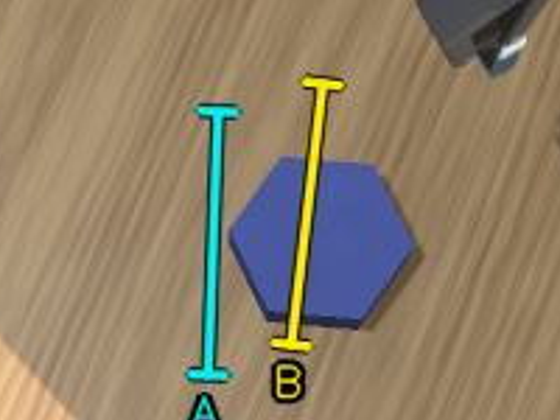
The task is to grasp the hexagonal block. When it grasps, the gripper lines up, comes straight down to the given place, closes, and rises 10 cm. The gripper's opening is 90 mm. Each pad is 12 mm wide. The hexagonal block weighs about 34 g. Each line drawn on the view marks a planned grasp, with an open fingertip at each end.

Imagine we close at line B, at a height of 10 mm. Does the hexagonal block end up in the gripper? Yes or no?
Yes
